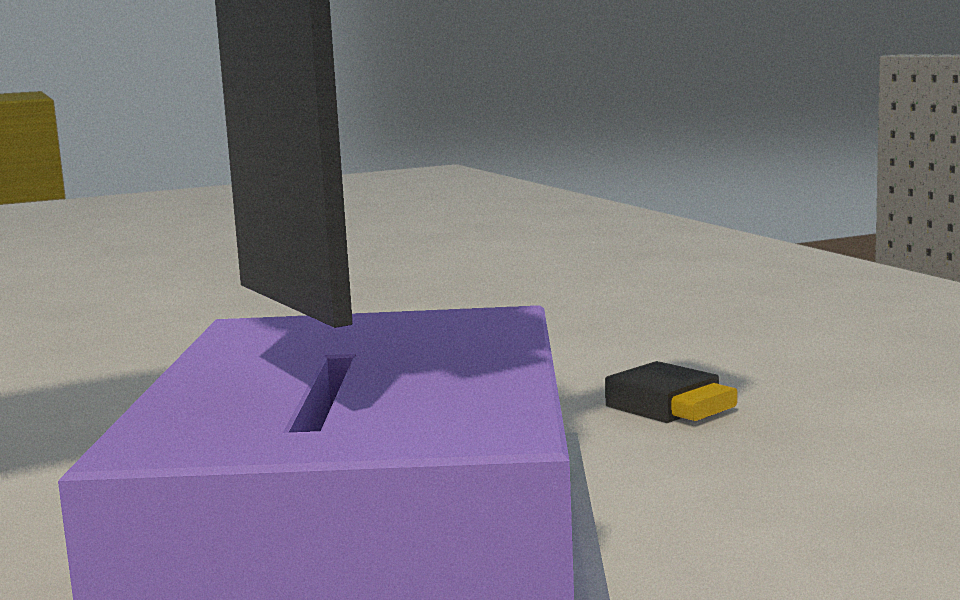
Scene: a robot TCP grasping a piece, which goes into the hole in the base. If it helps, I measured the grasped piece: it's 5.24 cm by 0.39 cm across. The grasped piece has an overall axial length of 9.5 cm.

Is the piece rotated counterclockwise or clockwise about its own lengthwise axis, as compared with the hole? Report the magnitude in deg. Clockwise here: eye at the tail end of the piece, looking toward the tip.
counterclockwise, 31°

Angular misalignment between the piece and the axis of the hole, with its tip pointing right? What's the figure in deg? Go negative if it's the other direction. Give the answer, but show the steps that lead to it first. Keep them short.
Tip at x=292, y=303
50 mm back along its center line: x=271, y=58
If it were straight, that would be at x=271, y=58
The difference has a component of 0.0 px left
At about 5.1 px/mm, that's 0.0 / 5.1 = 0.0 mm
Its tail end leans asin(0.0 / 50) = 0° that way
Final answer: 0

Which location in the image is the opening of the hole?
x=323, y=389

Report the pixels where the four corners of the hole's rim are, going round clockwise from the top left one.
x=326, y=355, x=353, y=354, x=319, y=430, x=286, y=431

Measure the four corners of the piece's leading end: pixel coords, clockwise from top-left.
x=240, y=285, x=257, y=283, x=352, y=325, x=334, y=328

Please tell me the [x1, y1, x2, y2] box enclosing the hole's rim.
[286, 354, 353, 431]

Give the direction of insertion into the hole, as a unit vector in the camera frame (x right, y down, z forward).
[0.05, 0.98, 0.21]

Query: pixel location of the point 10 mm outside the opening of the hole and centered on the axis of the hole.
x=319, y=343

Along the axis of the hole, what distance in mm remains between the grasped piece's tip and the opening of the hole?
18.7 mm

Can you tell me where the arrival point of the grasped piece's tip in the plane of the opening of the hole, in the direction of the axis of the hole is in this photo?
x=299, y=390
